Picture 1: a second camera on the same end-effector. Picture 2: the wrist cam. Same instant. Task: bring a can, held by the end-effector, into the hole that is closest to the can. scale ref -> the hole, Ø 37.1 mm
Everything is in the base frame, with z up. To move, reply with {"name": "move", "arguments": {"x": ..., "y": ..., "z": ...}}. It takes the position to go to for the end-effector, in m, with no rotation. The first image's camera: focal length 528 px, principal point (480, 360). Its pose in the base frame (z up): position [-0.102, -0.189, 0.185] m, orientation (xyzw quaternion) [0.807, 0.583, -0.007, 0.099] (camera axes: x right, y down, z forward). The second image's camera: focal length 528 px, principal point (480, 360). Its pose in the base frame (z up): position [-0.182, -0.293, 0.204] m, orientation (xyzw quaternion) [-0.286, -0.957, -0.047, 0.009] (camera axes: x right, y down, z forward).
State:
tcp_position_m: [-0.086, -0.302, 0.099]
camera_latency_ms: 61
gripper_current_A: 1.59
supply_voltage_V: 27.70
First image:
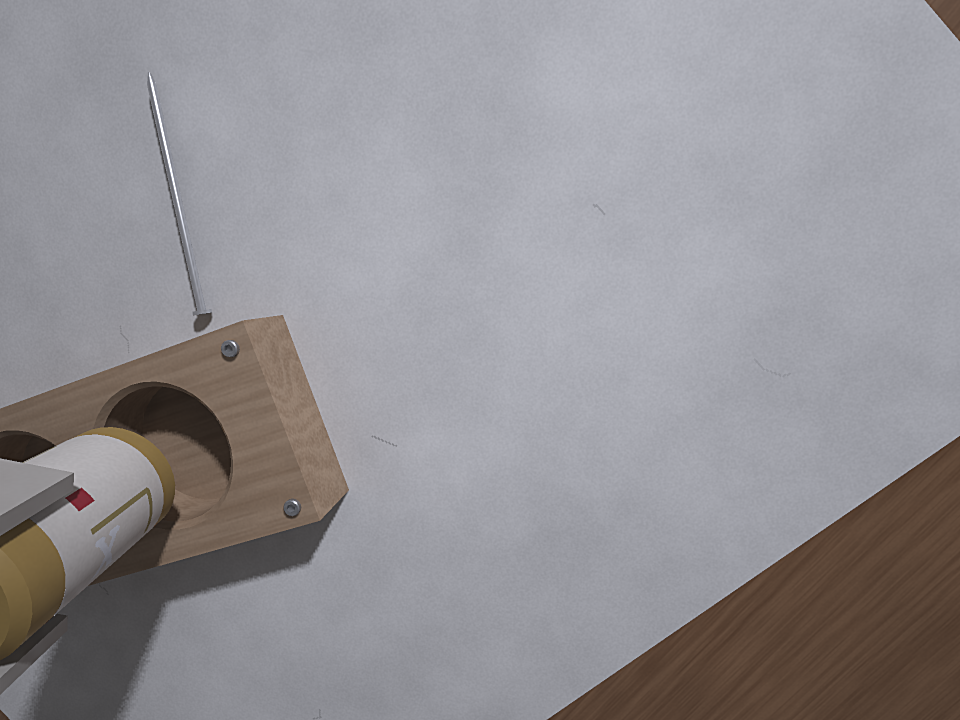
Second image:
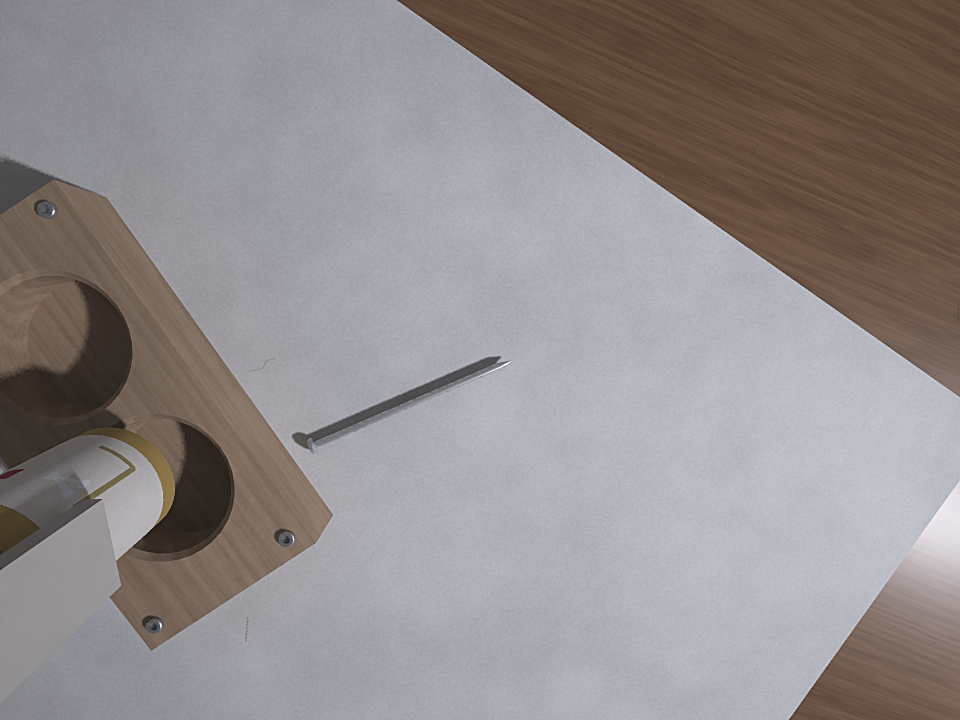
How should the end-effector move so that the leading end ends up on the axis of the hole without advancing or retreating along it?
{"name": "move", "arguments": {"x": -0.087, "y": -0.295, "z": 0.099}}

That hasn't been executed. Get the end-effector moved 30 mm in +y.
{"name": "move", "arguments": {"x": -0.086, "y": -0.272, "z": 0.099}}
